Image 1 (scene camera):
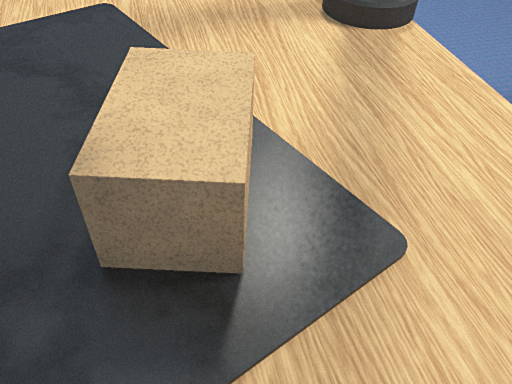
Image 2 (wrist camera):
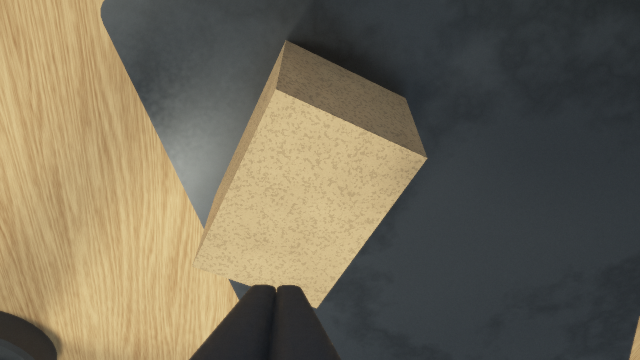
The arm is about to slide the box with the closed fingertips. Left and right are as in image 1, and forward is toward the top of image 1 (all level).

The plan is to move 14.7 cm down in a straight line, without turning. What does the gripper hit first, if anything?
The box
